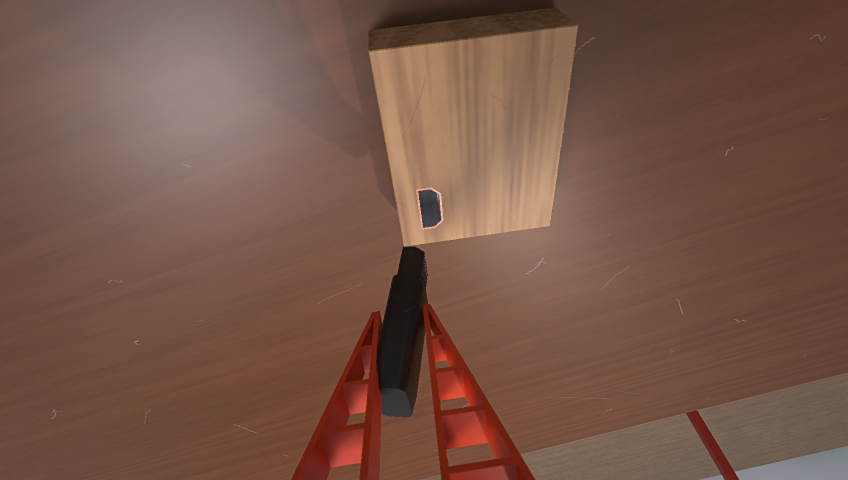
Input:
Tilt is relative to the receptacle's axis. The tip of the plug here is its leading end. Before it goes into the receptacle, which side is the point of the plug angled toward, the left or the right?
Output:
It's angled toward the right.

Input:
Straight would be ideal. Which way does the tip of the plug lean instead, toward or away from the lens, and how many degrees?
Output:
Toward the lens, 3°

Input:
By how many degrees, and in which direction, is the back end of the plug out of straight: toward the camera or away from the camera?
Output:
3°, away from the camera

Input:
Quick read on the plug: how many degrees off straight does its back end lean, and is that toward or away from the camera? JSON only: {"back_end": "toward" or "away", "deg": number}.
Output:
{"back_end": "away", "deg": 3}

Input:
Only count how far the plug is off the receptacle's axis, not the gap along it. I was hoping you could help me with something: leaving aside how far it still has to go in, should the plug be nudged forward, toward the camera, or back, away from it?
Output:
forward

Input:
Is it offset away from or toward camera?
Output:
Away

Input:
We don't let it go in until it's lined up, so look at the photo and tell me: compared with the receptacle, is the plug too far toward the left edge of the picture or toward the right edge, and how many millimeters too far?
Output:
Toward the left edge, 9 mm

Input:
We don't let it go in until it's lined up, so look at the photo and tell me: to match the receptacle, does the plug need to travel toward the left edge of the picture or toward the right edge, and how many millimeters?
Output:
Toward the right edge, 9 mm

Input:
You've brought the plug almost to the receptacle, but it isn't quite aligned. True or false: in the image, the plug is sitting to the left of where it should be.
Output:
True
